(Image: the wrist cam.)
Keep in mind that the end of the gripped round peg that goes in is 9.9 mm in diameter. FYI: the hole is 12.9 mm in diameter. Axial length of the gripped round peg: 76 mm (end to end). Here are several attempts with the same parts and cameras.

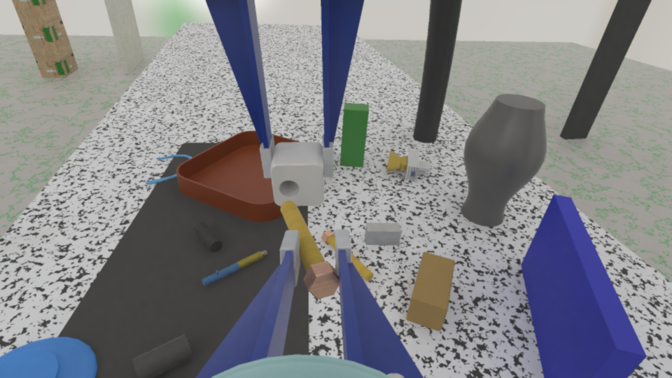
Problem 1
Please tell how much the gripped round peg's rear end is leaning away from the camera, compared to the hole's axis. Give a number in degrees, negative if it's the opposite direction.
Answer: -14

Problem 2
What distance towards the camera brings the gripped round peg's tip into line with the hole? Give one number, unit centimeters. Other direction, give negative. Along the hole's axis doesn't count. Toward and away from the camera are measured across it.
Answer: 0.4
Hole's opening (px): [289, 188]
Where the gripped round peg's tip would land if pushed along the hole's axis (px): [289, 193]

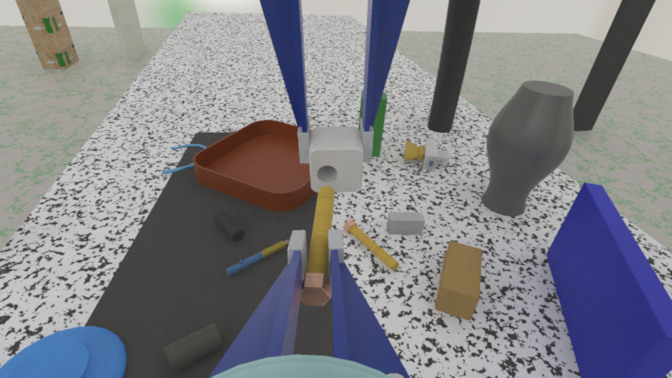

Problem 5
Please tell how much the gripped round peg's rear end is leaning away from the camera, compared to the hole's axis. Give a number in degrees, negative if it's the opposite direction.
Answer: 0

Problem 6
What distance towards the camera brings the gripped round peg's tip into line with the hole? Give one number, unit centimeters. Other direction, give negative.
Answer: 0.5
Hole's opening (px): [327, 174]
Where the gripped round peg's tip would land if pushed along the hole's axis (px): [326, 181]
